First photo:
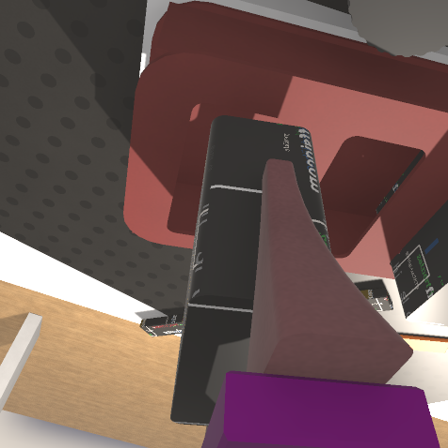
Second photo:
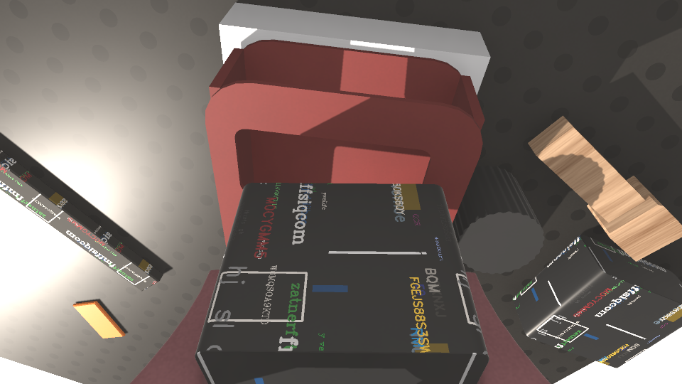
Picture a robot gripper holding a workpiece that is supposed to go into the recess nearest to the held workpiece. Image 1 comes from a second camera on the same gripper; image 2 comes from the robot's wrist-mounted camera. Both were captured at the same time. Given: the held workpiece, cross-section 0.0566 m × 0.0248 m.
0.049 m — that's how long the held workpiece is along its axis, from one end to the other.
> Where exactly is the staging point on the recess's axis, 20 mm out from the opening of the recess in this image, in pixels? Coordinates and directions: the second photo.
[323, 221]
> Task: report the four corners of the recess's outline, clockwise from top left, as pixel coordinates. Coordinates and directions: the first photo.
[194, 100], [289, 120], [236, 242], [165, 231]
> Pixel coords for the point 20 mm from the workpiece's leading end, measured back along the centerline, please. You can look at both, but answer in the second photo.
[342, 268]
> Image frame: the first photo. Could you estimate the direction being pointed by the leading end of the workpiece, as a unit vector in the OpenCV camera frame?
[0.01, -0.67, 0.75]
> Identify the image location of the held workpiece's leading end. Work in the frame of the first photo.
[244, 202]
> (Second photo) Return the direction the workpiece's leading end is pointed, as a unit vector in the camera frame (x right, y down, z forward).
[0.01, -0.67, 0.75]
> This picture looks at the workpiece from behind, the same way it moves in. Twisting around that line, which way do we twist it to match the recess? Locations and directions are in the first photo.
Clockwise.
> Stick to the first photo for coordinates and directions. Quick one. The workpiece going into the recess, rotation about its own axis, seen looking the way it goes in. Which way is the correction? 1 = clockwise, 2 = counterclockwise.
1
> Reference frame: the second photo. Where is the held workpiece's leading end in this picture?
[342, 214]
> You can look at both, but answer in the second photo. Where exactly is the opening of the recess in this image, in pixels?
[330, 173]
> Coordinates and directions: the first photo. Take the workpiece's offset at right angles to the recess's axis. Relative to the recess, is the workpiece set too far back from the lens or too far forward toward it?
Too far forward toward the lens, 4 mm.
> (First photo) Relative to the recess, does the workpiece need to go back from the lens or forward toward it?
Back from the lens, 4 mm.
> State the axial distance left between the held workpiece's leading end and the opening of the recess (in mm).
10
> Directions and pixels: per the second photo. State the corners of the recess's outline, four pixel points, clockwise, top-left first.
[233, 127], [433, 151], [414, 213], [240, 192]
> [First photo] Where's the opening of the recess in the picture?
[219, 183]
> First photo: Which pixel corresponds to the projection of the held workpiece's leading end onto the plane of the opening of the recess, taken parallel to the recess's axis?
[244, 176]
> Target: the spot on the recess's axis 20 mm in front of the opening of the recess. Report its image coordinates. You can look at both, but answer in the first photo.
[215, 236]
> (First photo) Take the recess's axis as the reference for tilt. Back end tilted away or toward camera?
toward
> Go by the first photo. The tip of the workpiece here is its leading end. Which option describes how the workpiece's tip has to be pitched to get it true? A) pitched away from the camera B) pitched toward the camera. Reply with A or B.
B
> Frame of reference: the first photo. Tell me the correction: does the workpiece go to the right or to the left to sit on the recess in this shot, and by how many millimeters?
To the left, 8 millimeters
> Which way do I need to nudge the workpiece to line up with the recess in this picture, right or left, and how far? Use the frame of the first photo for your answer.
Left, 8 mm
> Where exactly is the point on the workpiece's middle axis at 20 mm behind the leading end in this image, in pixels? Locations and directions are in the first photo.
[242, 259]
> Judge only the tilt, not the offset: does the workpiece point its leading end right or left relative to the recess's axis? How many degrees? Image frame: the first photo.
0.7° right
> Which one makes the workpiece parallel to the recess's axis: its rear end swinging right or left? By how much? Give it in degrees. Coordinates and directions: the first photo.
0.7° right
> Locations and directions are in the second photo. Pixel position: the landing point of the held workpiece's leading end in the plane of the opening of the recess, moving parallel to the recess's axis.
[345, 190]
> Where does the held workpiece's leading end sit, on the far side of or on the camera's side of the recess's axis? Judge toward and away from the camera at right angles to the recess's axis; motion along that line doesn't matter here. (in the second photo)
Far side
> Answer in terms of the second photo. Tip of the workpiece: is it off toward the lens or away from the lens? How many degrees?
Away from the lens, 1.6°
